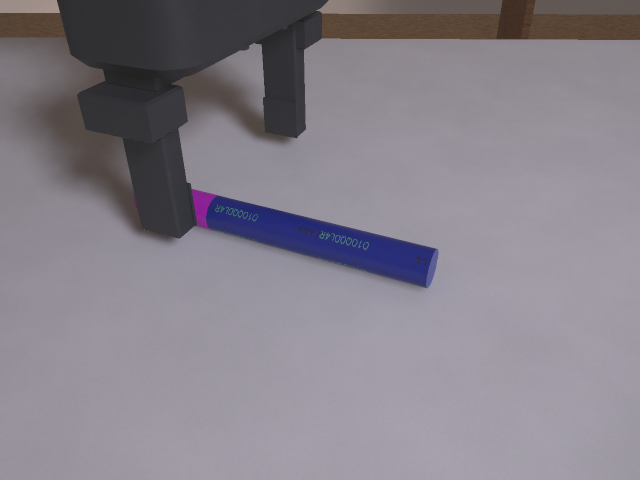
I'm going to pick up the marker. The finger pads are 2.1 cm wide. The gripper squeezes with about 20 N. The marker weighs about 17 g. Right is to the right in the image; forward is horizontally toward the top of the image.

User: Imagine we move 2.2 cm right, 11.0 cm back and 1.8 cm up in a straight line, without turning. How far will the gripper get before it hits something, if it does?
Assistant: All the way
